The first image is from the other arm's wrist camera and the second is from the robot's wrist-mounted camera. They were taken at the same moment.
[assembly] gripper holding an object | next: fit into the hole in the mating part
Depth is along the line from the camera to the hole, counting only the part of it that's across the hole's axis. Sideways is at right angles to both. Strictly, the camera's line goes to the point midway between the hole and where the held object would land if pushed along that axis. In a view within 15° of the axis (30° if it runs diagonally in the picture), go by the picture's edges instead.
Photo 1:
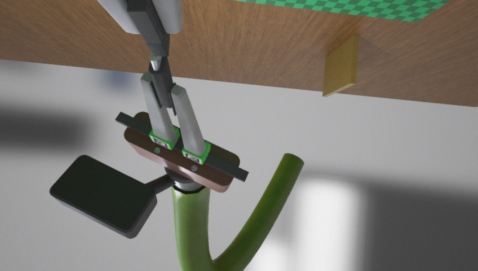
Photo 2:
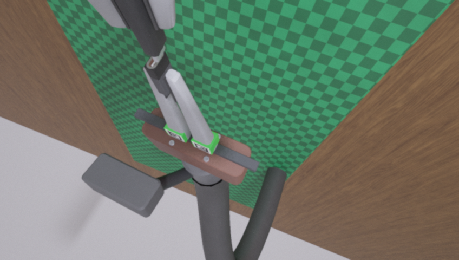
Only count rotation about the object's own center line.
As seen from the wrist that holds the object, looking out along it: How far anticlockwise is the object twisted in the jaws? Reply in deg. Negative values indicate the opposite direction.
-20
